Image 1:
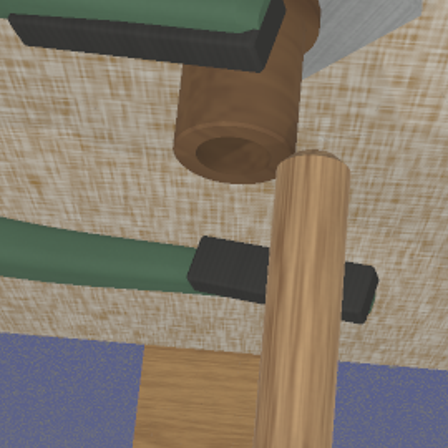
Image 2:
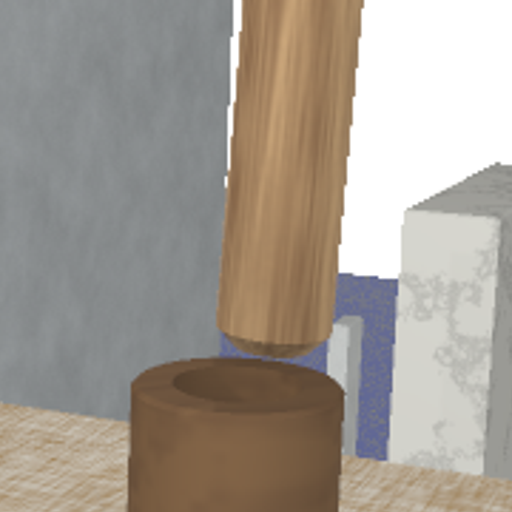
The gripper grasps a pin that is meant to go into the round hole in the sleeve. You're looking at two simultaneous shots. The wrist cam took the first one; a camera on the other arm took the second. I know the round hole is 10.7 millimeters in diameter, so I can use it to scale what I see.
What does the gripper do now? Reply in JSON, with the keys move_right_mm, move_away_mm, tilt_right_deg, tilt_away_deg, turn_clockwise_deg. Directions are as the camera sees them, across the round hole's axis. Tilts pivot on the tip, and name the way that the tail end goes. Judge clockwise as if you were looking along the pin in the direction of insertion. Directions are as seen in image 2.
{"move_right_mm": -2.7, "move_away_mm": -11.0, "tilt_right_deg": -2, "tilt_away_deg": 1, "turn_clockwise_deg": 0}
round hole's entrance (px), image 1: [233, 156]
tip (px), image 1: [314, 160]
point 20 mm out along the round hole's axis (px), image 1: [220, 289]
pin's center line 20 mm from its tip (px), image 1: [304, 297]
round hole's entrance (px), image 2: [238, 383]
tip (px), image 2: [272, 347]
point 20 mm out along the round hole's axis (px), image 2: [248, 136]
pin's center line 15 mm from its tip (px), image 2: [287, 179]
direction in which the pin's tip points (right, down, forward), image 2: [-0.09, 0.98, 0.17]
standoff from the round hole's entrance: 0 mm
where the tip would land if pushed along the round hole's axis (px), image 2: [272, 350]
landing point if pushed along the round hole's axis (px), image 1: [314, 158]
